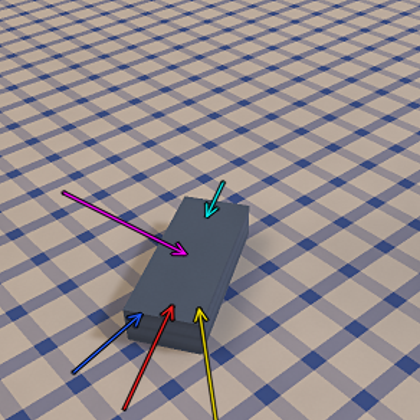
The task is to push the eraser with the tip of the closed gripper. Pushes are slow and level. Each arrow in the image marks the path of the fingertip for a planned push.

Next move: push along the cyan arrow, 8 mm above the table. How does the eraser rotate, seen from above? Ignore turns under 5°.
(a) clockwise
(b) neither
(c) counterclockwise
b
